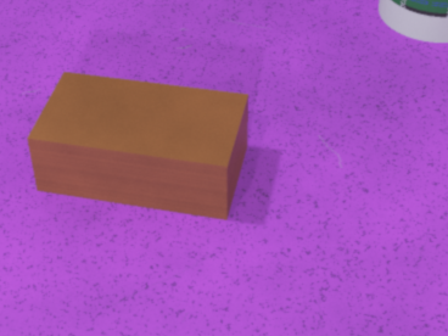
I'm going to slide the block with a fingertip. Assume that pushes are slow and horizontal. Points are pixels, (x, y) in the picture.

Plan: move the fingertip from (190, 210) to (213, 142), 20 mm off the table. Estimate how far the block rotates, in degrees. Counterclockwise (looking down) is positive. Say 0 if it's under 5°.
30
